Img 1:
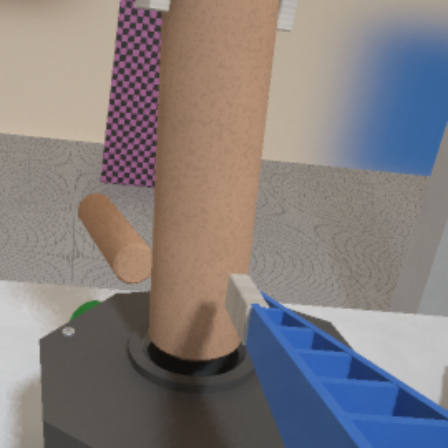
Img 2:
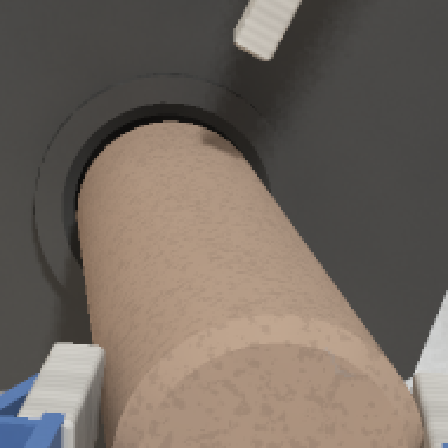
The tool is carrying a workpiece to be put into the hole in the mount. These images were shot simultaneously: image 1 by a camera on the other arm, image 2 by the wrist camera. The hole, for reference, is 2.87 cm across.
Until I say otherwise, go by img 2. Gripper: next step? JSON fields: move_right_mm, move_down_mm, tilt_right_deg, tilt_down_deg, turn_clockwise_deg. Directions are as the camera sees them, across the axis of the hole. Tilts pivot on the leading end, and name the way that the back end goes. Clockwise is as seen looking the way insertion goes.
{"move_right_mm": 0.0, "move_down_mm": 0.0, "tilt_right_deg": 0, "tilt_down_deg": 0, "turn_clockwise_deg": 0}
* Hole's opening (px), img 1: (193, 346)
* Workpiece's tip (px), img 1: (193, 339)
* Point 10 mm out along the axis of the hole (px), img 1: (195, 318)
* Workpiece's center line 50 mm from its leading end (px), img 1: (205, 186)
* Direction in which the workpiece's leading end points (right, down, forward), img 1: [-0.01, 0.89, 0.45]
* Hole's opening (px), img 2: (167, 208)
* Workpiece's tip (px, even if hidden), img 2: (169, 212)
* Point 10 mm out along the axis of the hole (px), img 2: (173, 222)
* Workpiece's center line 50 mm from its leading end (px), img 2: (201, 293)
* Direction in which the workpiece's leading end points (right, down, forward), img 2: [-0.14, -0.31, 0.94]
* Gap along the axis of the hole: 0.26 cm
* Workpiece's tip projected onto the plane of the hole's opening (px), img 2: (168, 208)
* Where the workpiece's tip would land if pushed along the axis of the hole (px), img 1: (193, 346)
